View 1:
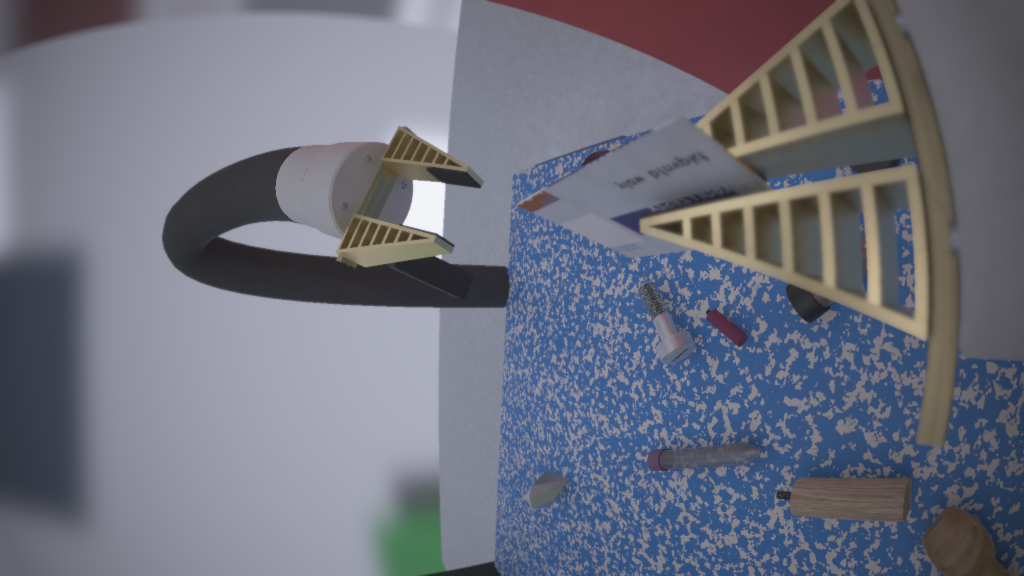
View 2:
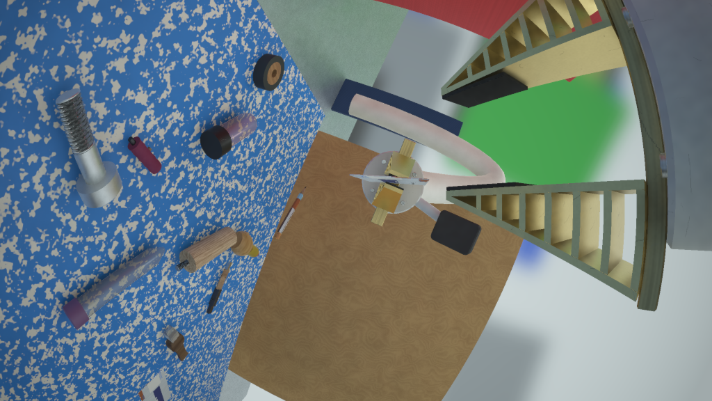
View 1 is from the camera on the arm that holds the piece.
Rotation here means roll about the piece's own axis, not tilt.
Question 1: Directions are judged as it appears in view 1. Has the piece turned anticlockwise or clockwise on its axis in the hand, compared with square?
Clockwise
